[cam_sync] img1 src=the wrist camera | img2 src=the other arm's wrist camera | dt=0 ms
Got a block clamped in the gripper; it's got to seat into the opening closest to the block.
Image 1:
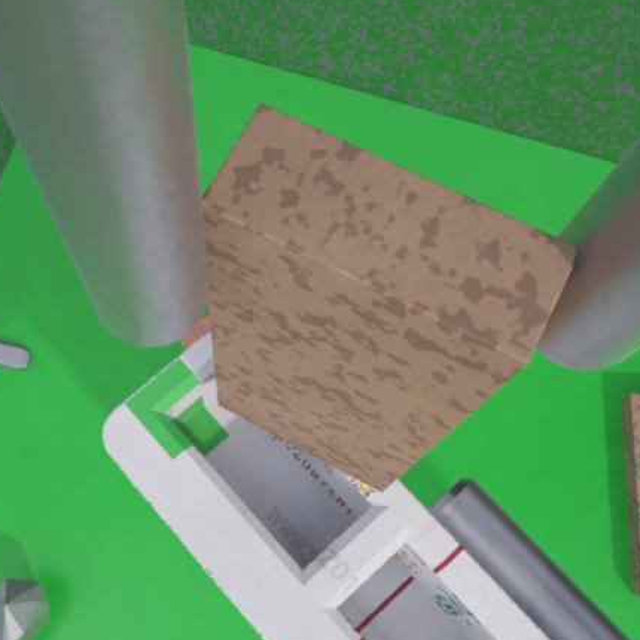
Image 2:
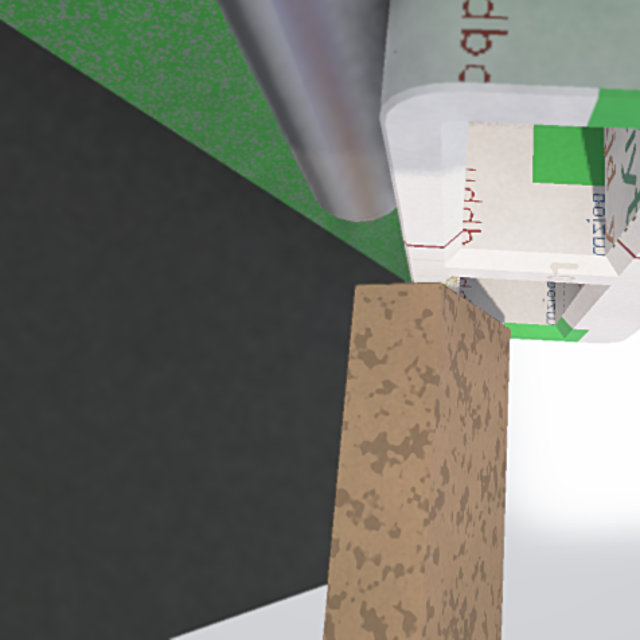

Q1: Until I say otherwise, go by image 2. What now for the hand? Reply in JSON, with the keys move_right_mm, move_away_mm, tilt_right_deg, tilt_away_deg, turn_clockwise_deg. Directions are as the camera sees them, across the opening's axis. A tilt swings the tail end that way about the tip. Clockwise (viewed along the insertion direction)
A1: {"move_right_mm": 11.5, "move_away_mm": 0.8, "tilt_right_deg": 0, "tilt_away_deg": 0, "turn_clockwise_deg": 20}
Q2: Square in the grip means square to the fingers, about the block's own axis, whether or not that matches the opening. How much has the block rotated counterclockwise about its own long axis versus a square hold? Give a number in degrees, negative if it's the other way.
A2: -25
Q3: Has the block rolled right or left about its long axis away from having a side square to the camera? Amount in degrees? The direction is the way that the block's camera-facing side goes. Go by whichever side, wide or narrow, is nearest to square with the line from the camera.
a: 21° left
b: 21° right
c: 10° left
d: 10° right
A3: a
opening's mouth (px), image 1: (267,456)
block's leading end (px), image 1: (313,418)
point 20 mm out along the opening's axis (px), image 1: (270,435)
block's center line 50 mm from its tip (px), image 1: (344,336)
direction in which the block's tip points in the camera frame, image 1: [0.04, 0.31, 0.95]
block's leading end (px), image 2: (441,308)
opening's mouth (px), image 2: (514,312)
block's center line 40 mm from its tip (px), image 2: (425,586)
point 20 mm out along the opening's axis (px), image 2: (510,444)
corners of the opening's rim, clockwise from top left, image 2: (459,280), (593,287), (554,336), (456,330)
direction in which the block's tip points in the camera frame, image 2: [0.07, -0.95, 0.30]
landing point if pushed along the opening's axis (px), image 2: (441,307)
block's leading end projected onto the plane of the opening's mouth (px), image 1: (313,419)
